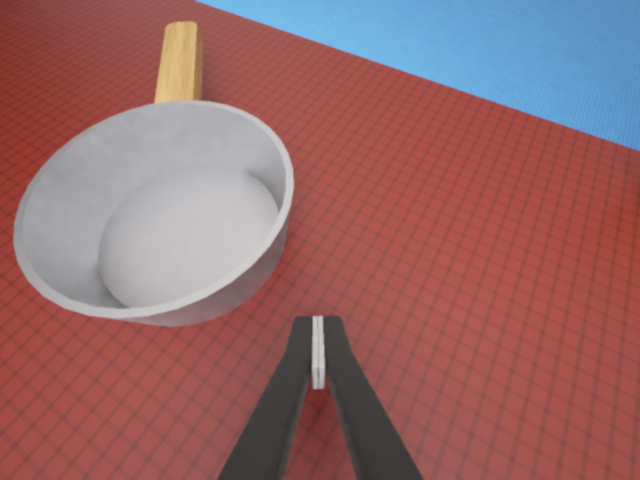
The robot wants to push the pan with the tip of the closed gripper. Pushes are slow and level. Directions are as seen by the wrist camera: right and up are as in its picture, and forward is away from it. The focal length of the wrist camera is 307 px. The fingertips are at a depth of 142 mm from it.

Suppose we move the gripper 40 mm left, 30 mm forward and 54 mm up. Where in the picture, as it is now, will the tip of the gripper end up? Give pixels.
(246, 213)

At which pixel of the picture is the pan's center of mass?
(184, 207)

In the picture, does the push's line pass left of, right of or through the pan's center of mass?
Right of it

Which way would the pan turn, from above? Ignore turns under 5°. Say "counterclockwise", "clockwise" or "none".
counterclockwise

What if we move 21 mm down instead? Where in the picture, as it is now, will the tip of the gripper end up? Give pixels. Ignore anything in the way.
(317, 370)

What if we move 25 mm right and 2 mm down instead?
(372, 330)

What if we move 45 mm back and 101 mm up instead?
(316, 46)
